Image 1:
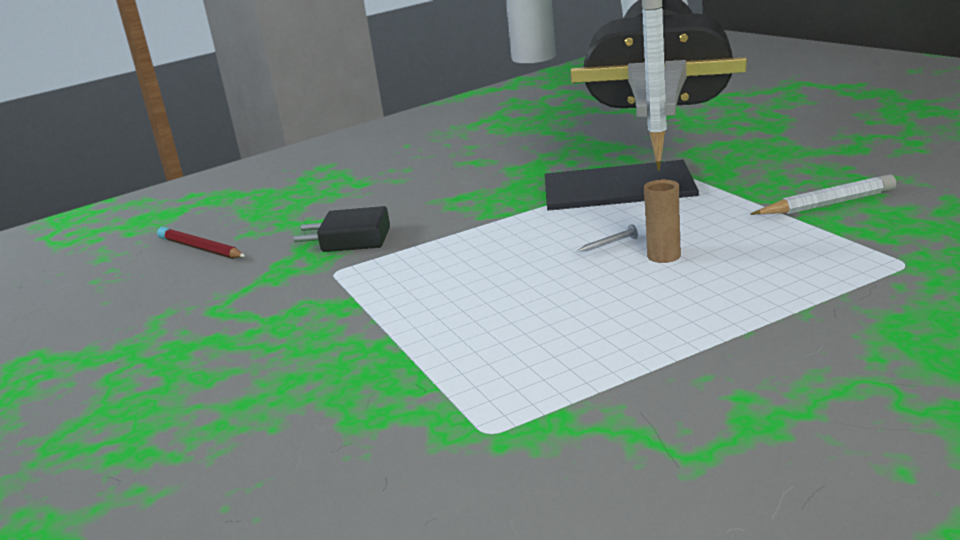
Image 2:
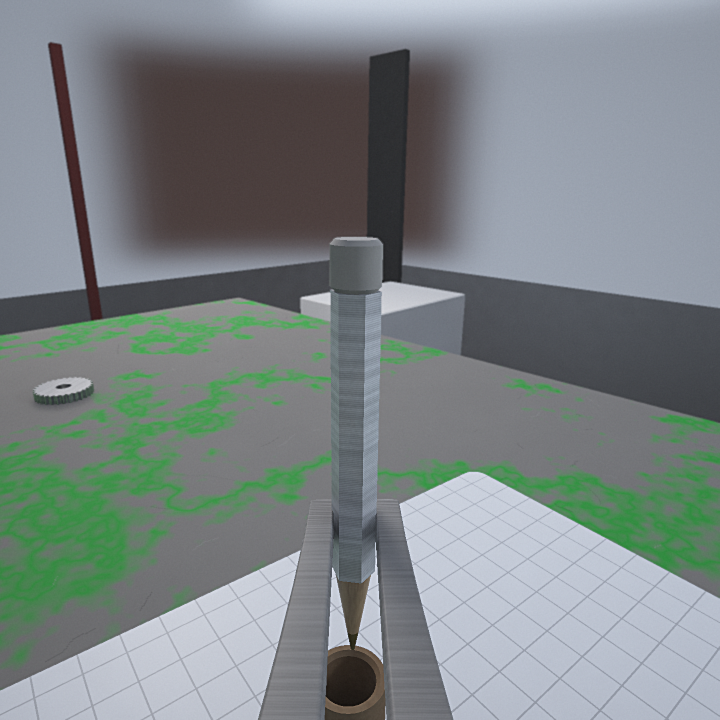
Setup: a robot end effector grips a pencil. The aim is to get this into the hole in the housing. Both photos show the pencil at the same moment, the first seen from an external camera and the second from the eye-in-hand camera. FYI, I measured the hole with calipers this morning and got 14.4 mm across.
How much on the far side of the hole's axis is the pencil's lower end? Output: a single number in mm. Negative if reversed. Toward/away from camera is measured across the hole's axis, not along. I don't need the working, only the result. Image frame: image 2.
0
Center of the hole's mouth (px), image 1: (661, 185)
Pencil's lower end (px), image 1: (658, 170)
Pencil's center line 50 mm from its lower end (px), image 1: (655, 84)
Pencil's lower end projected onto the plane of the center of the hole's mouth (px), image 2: (352, 676)
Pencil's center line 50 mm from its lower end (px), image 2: (354, 472)
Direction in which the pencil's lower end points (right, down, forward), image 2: [-0.01, 0.95, 0.31]
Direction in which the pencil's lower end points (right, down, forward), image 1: [0.12, 0.89, 0.43]
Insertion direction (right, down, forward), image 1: [0.12, 0.90, 0.43]
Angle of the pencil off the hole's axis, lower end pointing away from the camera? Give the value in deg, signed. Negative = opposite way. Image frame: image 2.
-0.4
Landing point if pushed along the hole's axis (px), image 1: (659, 185)
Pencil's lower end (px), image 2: (352, 648)
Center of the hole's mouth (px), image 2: (348, 676)
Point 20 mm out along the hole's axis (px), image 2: (348, 615)
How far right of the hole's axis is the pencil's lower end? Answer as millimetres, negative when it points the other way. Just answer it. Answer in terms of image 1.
-1
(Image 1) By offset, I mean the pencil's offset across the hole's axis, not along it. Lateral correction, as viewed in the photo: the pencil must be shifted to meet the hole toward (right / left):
Right
